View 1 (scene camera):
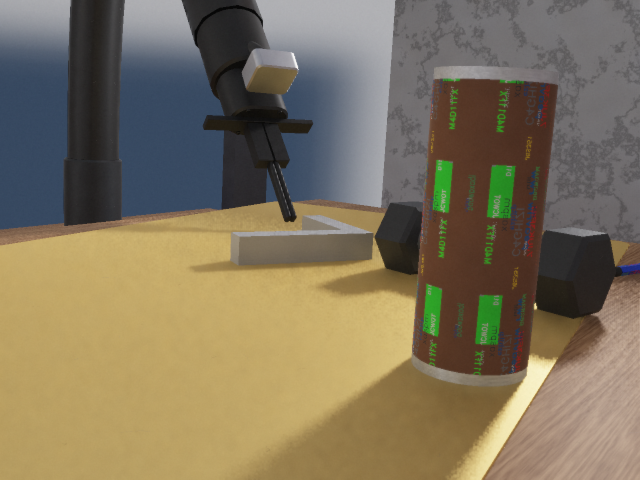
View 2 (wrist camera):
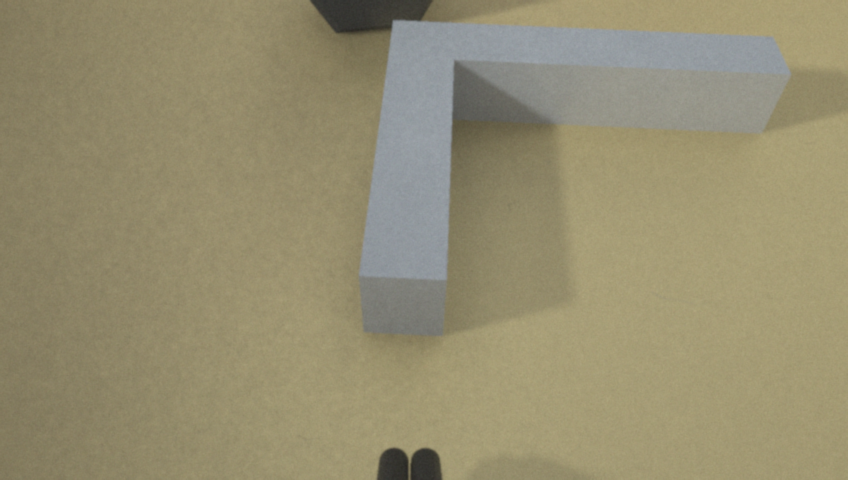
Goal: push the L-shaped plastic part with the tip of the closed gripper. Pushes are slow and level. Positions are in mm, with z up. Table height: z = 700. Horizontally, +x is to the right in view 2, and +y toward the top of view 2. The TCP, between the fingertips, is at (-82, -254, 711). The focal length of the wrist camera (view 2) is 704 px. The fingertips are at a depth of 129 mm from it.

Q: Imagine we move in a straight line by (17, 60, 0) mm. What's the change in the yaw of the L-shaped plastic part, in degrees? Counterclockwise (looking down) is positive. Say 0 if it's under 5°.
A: 0

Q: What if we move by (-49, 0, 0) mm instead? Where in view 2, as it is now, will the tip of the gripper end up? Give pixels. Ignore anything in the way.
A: (143, 468)

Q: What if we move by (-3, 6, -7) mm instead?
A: (393, 455)

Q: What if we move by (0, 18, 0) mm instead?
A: (410, 385)
